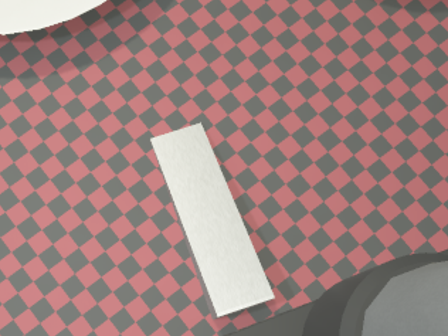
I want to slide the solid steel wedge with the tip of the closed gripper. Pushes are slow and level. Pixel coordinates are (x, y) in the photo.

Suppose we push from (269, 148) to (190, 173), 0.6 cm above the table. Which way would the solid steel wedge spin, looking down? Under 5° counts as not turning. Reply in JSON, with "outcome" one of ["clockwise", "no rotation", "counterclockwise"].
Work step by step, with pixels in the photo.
In the photo, it goes mostly left.
The center of mass is at (216, 240).
The push's line passes above the center of mass.
Pushing left, above the center of mass, turns it counterclockwise.
Answer: {"outcome": "counterclockwise"}
